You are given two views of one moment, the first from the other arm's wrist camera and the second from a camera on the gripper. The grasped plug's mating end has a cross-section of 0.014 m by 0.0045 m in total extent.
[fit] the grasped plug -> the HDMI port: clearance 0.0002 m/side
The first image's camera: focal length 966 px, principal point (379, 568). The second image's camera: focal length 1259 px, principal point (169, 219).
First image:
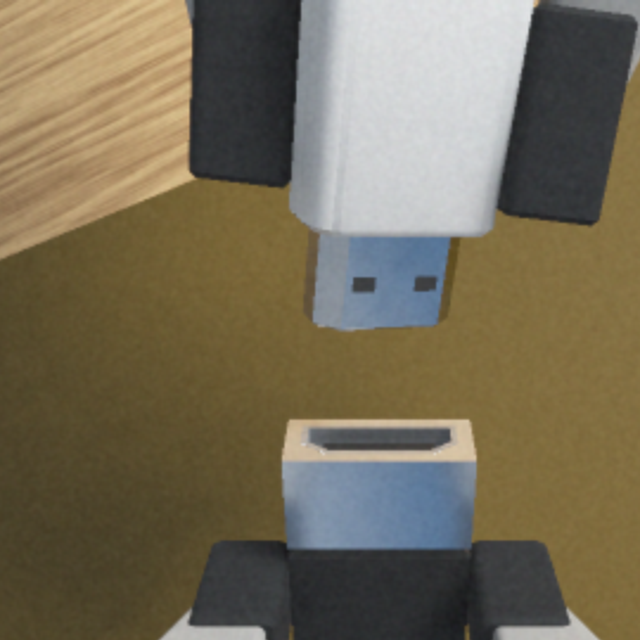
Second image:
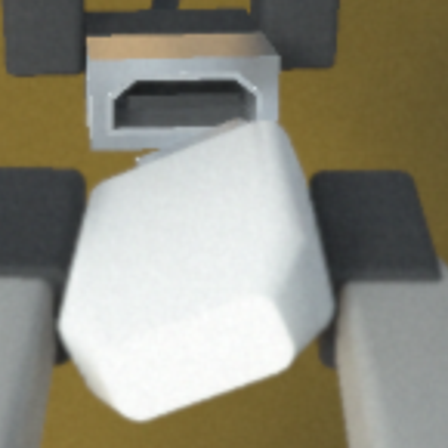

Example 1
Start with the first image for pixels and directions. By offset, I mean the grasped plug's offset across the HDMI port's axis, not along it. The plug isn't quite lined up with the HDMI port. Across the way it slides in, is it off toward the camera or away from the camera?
away
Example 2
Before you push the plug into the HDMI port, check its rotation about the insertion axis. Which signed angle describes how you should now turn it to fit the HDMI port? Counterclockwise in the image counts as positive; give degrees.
-23.3°
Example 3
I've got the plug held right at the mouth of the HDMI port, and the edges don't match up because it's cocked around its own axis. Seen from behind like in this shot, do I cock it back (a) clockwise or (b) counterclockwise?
a
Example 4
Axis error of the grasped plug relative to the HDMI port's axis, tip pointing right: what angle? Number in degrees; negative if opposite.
-6.7
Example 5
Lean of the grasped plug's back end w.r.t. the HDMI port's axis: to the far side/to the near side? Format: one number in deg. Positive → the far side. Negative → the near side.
0.3
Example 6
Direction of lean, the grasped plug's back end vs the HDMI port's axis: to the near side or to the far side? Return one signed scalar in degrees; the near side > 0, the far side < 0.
-0.3
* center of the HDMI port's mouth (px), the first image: (379, 439)
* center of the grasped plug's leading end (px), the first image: (379, 320)
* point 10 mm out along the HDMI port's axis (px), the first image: (379, 343)
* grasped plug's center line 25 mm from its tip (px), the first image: (416, 20)
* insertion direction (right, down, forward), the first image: [0.00, 0.82, 0.57]
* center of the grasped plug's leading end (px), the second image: (197, 158)
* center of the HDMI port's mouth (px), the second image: (184, 103)
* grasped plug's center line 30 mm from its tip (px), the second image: (196, 299)
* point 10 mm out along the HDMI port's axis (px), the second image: (196, 133)
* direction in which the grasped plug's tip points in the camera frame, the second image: [0.02, -0.37, 0.93]
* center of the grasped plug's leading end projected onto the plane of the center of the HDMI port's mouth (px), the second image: (184, 122)
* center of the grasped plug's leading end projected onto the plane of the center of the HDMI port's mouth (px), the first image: (379, 430)
